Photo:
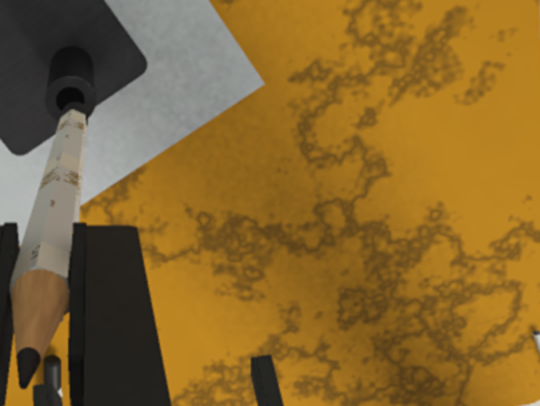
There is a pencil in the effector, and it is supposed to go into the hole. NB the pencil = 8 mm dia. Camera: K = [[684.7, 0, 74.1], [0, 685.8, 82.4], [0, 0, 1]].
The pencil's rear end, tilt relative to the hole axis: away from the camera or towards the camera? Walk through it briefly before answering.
If it were straight, the pencil would be seen about 19° from end-on
It's seen about 10° from end-on
Its rear end leans 19 - 10 = 9° towards the camera, so its leading end points away from the camera
Answer: towards
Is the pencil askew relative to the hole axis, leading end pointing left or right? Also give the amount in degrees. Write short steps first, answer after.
Leading end at (75, 114)
50 mm back along its center line: (68, 149)
If it were straight, that would be at (74, 182)
The difference has a component of 6.8 px left
At about 4.28 px/mm, that's 6.8 / 4.28 = 1.6 mm
Its rear end leans asin(1.6 / 50) = 2° that way, so its leading end points right
Answer: 2° right
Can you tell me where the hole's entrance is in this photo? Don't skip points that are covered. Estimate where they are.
(70, 101)
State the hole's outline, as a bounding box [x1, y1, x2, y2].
[56, 87, 84, 114]
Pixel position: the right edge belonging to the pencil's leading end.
(85, 114)
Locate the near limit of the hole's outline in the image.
(70, 87)
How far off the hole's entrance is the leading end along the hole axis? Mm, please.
13.0 mm
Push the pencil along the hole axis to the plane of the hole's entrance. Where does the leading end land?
(75, 101)
